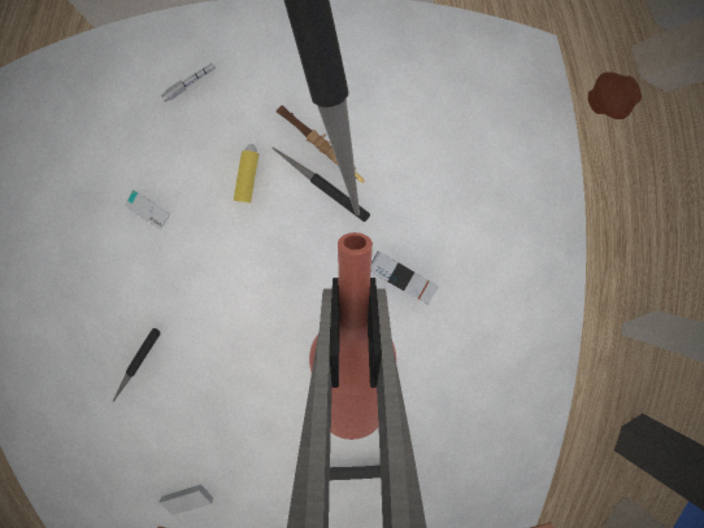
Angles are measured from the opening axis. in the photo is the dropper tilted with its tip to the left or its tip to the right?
right
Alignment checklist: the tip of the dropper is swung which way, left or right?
right
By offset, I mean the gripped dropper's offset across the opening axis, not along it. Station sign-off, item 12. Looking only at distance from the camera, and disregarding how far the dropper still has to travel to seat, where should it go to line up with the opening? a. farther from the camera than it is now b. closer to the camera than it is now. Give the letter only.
b
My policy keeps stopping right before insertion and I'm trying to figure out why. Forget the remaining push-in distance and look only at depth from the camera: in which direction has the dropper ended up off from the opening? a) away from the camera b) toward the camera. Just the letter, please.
a
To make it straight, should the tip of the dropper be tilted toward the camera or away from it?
The tip should be tilted 13° toward the camera.
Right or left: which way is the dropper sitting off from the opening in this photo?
right
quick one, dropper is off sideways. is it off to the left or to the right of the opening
to the right
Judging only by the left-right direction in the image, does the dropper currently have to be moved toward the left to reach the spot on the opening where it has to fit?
Yes
